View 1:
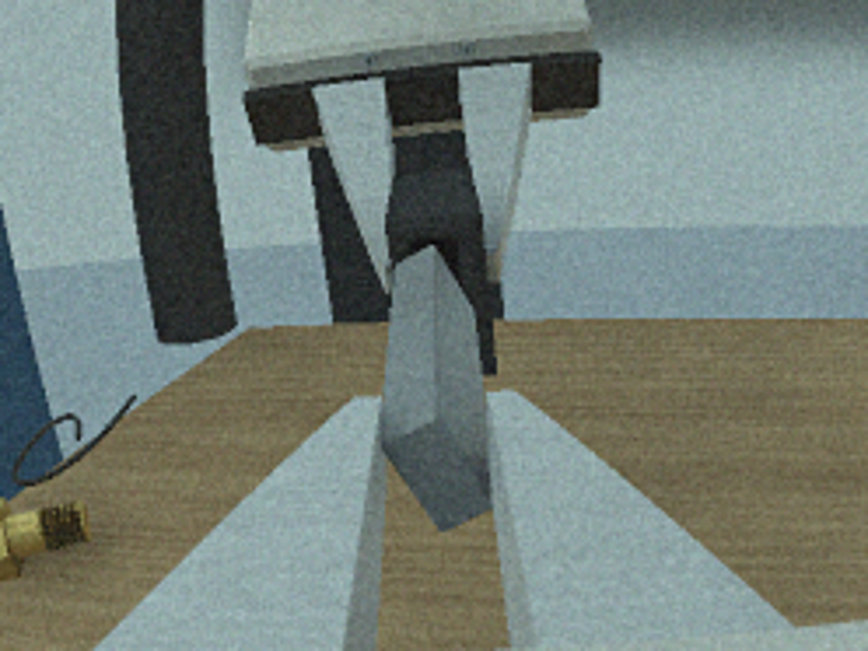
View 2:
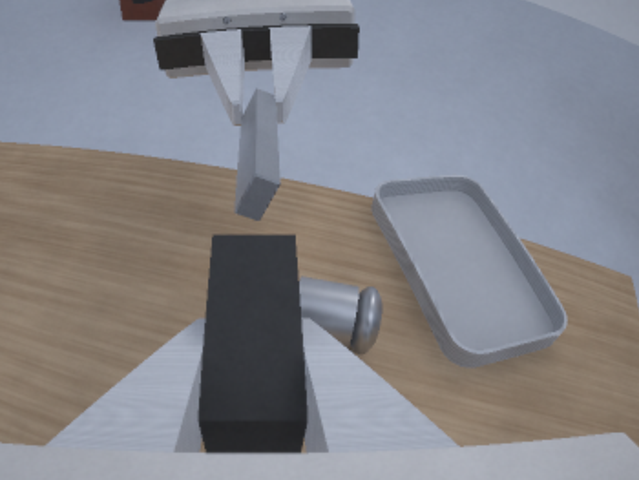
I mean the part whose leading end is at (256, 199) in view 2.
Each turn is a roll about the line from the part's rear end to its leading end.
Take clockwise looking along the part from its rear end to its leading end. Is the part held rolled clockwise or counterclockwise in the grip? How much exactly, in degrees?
counterclockwise, 28°
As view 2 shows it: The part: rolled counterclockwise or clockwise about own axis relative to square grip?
clockwise
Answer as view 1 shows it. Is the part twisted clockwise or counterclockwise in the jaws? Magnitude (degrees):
counterclockwise, 28°
